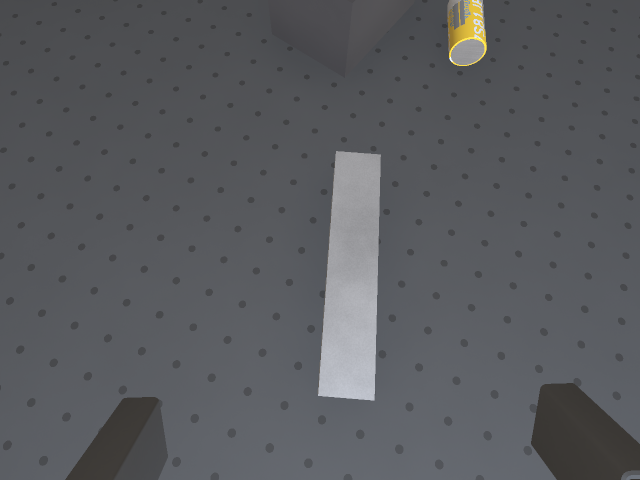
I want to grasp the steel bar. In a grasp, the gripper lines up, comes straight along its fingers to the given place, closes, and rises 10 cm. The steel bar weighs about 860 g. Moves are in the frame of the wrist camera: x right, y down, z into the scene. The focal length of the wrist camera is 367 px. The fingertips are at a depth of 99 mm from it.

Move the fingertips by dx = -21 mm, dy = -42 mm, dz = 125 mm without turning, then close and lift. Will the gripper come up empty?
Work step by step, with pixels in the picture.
Open fingertips: (217, 253) and (381, 250)
Their height above the table: 8 mm
Way in: clear.
The fingers overlap it by 33 mm from their tips.
Width at the pads: 27 mm
Once gripped, the pads press on it head-on.
Weight: about 860 g
Center of mass: (350, 268)
The pads can hold that.
Answer: No.

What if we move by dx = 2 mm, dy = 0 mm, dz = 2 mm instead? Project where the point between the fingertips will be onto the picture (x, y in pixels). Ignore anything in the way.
(359, 418)

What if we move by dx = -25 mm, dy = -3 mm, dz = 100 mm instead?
(288, 325)

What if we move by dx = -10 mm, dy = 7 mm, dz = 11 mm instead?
(314, 428)

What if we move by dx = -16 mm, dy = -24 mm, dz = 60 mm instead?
(301, 296)

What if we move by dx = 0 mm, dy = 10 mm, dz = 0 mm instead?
(351, 459)

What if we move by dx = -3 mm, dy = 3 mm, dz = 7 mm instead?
(338, 418)
